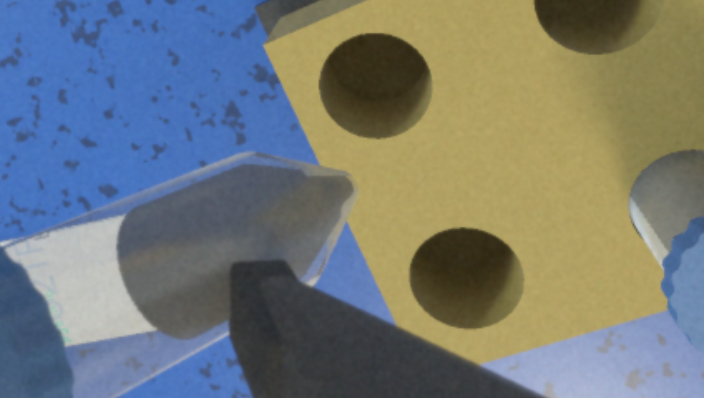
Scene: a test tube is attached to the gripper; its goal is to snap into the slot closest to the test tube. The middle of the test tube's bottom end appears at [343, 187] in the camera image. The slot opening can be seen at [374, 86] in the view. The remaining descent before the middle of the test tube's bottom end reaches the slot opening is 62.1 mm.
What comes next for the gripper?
Swing the test tube's tail end 32° right and 3° up in the image, pivoting on its tip. Move the test tube 4.5 mm right and 5.6 mm up in the image. Then slide it straight in.

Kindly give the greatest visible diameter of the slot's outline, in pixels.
113 px

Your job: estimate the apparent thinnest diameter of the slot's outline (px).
105 px

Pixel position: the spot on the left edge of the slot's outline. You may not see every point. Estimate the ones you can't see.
[319, 82]

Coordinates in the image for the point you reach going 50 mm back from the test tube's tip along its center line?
[159, 273]

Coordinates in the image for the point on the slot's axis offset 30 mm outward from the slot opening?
[372, 117]

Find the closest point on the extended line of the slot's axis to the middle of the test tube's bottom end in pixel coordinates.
[369, 161]

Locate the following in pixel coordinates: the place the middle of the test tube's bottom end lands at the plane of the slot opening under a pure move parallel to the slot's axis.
[355, 106]
